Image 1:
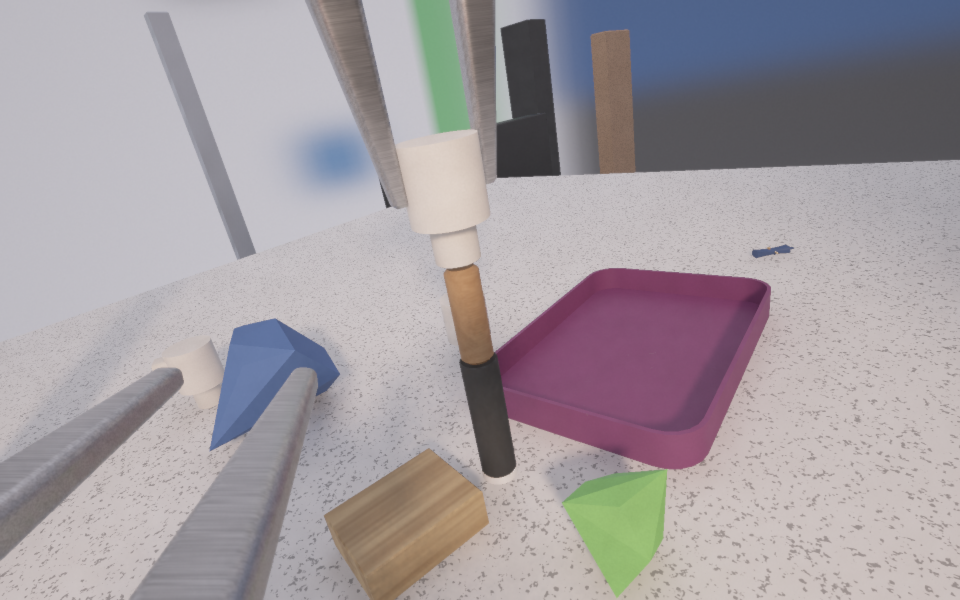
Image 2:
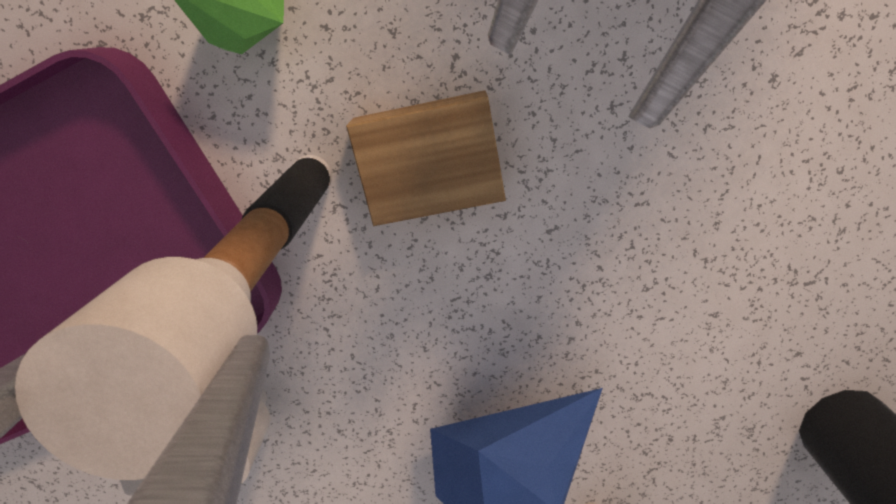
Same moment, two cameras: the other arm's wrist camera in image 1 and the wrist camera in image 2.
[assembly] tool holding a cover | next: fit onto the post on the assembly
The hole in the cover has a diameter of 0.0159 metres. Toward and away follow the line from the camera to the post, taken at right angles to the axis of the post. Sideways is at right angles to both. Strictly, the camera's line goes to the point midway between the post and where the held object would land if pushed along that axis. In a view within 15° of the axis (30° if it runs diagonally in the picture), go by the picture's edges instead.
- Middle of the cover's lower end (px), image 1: (458, 259)
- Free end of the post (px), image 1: (460, 266)
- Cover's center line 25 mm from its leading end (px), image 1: (447, 202)
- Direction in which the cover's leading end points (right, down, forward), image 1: [0.17, 0.89, 0.42]
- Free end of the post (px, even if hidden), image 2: (217, 287)
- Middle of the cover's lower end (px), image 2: (212, 292)
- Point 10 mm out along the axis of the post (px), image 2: (202, 304)
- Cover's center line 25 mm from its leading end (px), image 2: (171, 338)
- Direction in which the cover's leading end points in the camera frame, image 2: [-0.01, -0.35, 0.94]
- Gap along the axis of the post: 3.3 mm
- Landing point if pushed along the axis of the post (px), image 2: (217, 287)
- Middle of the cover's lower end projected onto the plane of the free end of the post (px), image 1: (459, 266)

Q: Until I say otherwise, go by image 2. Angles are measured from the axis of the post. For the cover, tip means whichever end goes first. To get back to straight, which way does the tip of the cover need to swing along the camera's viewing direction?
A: Toward the camera

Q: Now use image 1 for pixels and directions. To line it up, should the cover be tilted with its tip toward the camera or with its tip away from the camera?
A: Tilt it 3° with its tip toward the camera.

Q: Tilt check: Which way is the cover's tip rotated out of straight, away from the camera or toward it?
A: The tip is rotated 3° away from the camera.
